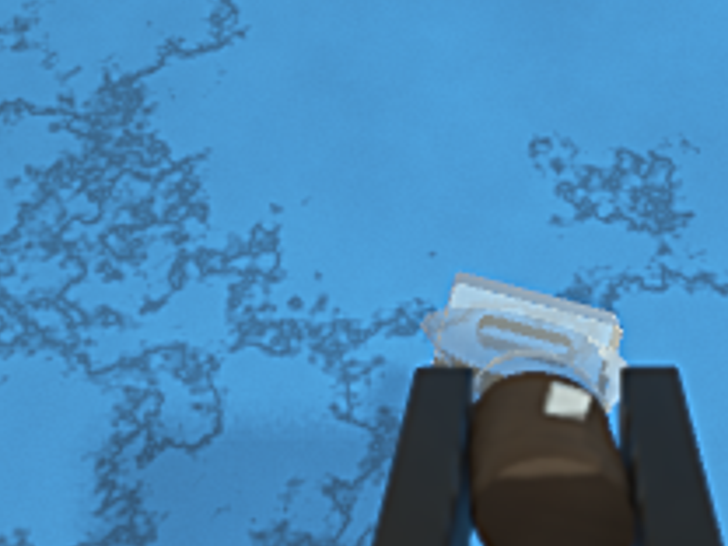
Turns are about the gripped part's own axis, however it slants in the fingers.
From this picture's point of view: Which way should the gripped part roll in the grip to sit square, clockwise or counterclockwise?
Counterclockwise
